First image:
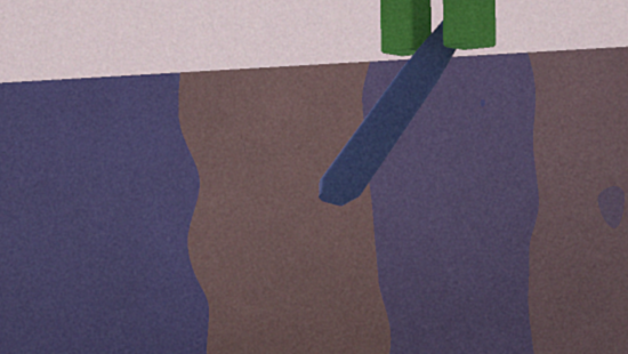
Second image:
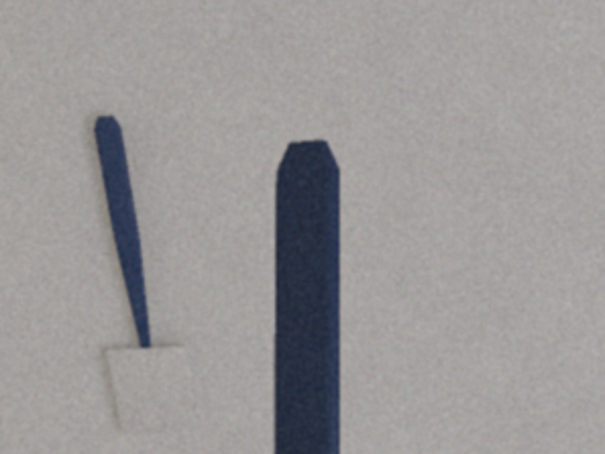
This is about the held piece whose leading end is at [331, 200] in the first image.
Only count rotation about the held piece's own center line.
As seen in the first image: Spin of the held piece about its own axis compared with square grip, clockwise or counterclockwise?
Clockwise
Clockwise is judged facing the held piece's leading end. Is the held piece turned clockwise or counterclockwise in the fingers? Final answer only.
Clockwise
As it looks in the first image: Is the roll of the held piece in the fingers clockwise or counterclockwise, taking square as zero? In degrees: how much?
Clockwise, 17.9 degrees
